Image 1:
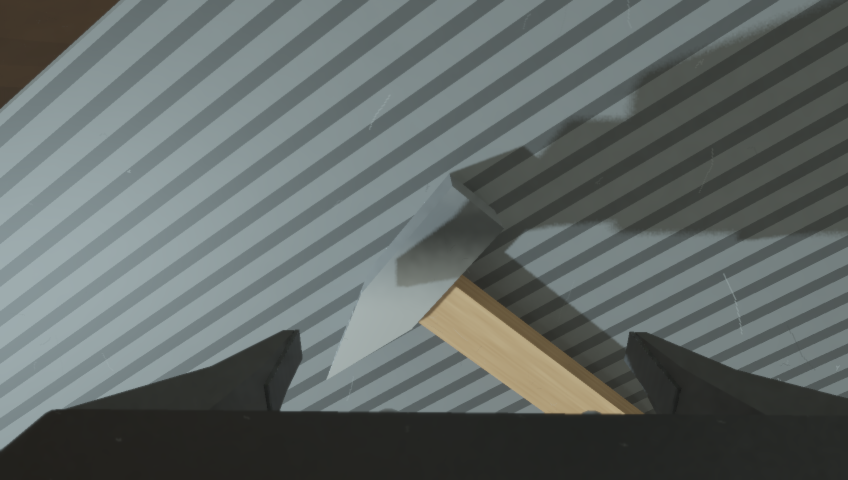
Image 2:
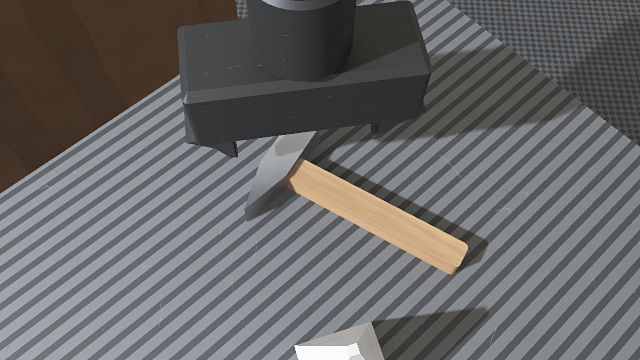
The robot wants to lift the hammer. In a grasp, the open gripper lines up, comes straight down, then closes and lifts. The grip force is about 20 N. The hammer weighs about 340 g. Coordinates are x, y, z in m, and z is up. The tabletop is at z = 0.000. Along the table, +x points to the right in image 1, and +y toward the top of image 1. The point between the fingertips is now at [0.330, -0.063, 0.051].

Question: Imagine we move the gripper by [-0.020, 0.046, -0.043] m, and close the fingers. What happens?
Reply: A finger catches its edge, and pushes it aside.

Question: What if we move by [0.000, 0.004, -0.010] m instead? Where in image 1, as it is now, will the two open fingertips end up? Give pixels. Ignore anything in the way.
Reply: [309, 314] and [614, 316]

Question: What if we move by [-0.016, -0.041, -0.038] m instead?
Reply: [298, 375] and [532, 377]

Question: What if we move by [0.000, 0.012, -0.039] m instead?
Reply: [327, 260] and [587, 261]

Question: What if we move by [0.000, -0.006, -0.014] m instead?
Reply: [314, 337] and [605, 338]
